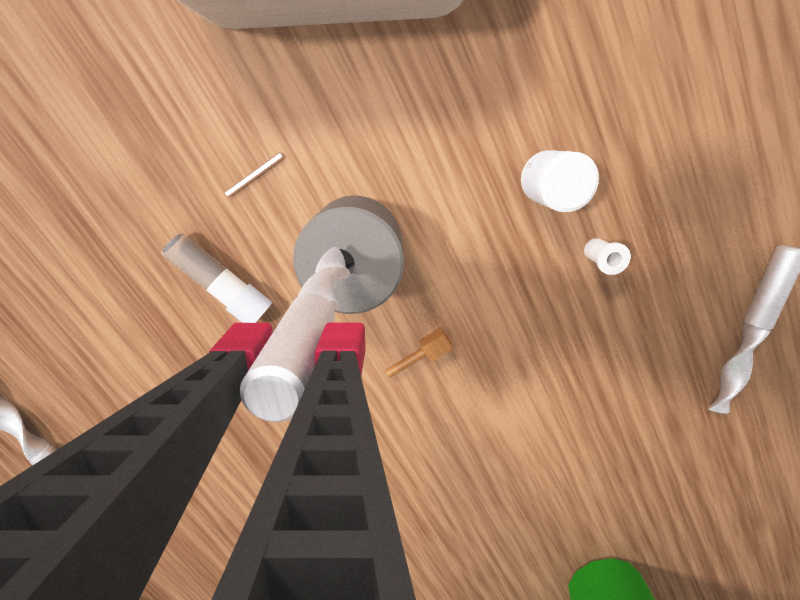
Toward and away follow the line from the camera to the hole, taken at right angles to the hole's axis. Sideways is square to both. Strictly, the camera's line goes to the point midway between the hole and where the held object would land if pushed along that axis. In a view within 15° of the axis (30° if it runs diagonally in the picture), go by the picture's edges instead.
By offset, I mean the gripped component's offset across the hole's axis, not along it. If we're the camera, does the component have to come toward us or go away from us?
away from us
